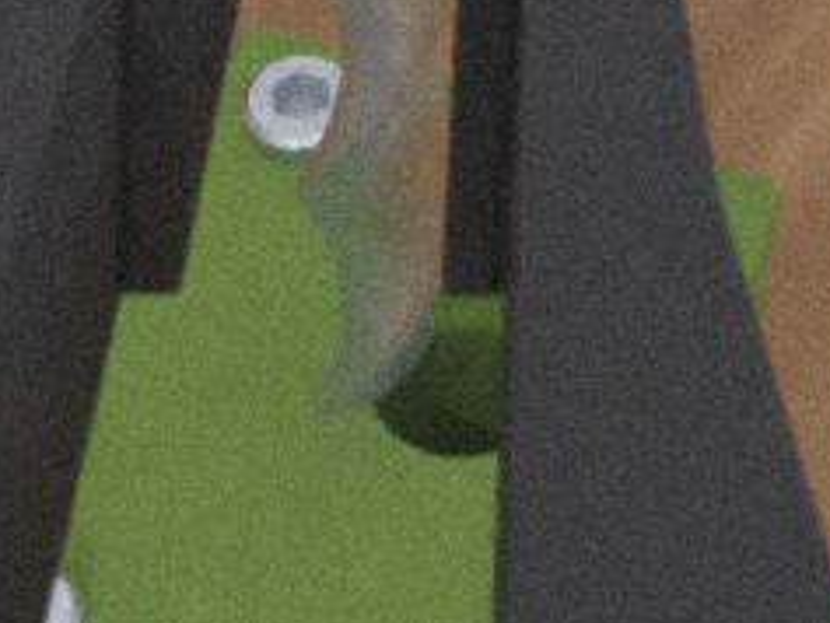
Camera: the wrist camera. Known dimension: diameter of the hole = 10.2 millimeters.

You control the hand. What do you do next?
Shift the grasped drill bit 5 mm right and 3 mm away from the camera. Then slide it straight in.
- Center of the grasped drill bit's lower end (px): (373, 362)
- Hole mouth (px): (465, 364)
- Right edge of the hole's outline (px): (562, 361)
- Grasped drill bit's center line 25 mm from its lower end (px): (379, 41)
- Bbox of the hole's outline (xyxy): [366, 279, 562, 453]
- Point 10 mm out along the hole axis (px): (471, 248)
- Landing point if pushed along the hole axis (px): (372, 411)
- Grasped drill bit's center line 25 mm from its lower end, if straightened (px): (380, 42)
